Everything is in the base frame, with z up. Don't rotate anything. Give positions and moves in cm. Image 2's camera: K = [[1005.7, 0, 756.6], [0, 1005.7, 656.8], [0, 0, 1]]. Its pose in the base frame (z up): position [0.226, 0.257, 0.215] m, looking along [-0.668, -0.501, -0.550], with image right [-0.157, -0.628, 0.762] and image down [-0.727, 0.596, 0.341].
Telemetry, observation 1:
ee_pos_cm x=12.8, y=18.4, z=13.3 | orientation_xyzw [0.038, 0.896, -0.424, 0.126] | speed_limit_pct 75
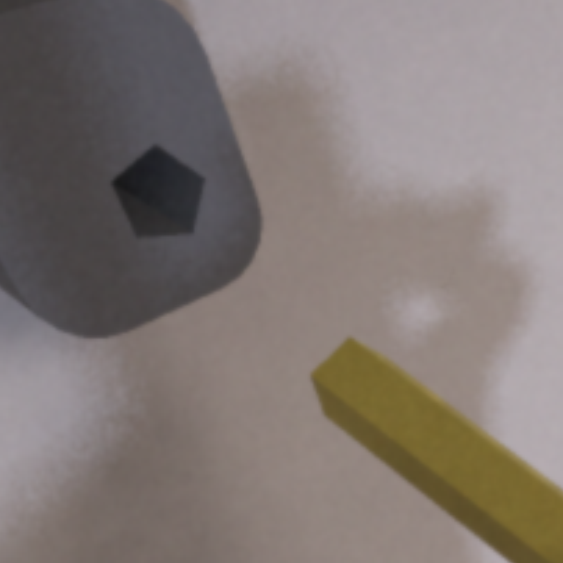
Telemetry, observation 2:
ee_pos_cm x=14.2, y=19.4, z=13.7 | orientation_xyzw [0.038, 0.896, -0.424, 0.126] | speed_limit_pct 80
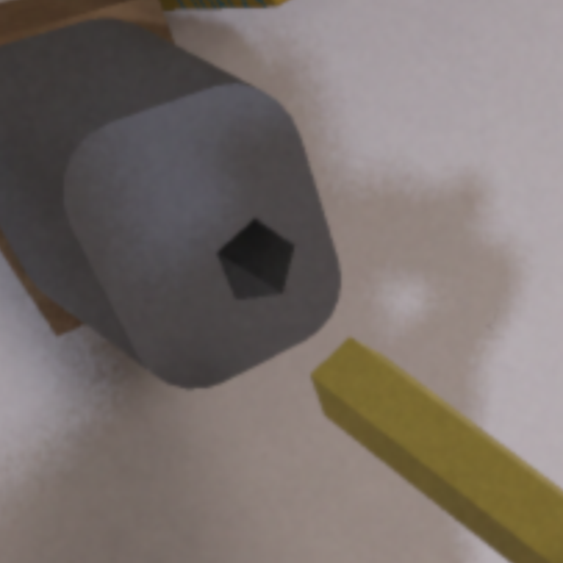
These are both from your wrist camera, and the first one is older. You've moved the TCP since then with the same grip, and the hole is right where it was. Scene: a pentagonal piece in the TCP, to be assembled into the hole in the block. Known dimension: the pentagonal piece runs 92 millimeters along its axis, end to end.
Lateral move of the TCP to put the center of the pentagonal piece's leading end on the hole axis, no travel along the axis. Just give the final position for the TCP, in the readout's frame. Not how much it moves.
x=14.0, y=18.4, z=13.7
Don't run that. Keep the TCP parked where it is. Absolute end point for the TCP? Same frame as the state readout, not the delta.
x=14.2, y=19.4, z=13.7
